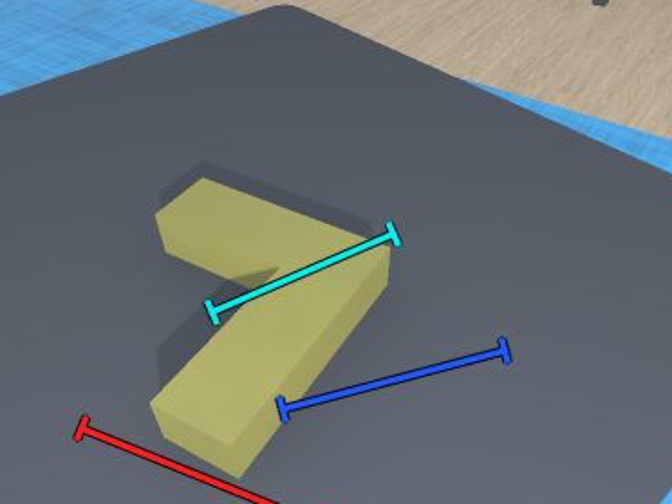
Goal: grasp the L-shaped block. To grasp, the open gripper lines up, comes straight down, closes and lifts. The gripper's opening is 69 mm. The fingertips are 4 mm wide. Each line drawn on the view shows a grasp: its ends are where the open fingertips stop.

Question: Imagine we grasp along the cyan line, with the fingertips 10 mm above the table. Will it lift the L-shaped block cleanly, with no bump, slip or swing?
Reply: Yes.
